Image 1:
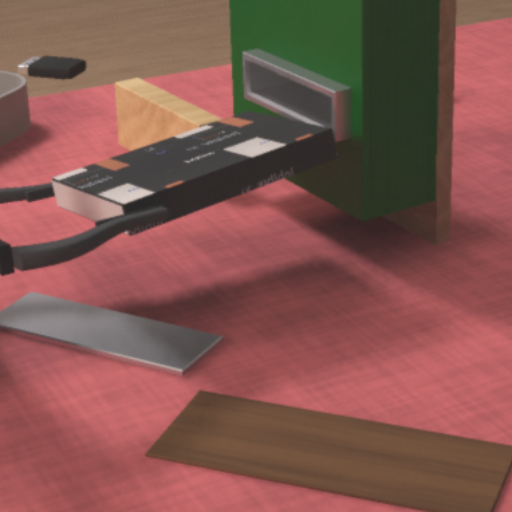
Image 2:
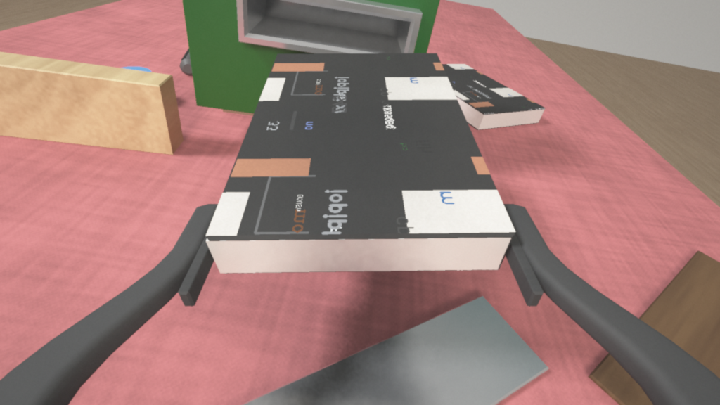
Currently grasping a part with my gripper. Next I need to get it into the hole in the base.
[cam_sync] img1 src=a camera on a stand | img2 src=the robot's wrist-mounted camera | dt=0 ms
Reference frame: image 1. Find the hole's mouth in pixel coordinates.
(286, 95)
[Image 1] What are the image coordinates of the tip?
(292, 133)
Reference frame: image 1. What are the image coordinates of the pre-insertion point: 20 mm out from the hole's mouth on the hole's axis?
(252, 102)
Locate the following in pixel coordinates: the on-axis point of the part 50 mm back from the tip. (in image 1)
(205, 164)
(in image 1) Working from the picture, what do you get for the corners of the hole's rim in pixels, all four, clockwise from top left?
(246, 61), (329, 98), (329, 130), (247, 91)
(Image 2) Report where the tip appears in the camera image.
(357, 68)
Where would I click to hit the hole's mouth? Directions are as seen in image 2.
(328, 28)
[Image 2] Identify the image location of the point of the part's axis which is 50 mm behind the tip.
(358, 124)
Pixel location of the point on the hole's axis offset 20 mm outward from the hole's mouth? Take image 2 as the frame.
(325, 39)
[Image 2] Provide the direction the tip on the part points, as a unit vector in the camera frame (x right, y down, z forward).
[-0.02, -0.68, 0.73]
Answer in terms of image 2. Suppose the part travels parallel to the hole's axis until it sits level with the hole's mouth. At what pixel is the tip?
(357, 63)
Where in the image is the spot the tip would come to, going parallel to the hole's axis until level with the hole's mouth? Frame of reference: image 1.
(304, 130)
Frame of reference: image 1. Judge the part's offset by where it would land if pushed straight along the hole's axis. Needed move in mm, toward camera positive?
-9.3 mm
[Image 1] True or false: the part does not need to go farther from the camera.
False
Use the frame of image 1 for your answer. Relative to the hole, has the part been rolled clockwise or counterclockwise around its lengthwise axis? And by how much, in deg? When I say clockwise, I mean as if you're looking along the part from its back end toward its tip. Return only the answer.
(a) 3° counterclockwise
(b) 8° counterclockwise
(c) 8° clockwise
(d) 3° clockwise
b
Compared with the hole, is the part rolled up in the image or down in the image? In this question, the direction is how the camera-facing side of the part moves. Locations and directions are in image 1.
Up
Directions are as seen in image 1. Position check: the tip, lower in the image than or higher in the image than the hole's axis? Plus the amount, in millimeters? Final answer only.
Lower, 18.7 mm
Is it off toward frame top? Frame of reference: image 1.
No
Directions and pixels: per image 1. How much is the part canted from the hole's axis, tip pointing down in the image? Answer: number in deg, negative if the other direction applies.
-6
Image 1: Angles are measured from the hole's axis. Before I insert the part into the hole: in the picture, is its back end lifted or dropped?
Dropped
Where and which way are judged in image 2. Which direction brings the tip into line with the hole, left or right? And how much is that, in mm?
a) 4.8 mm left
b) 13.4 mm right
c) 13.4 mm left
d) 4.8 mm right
c
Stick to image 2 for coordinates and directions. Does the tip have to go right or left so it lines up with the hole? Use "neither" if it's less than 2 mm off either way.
Left
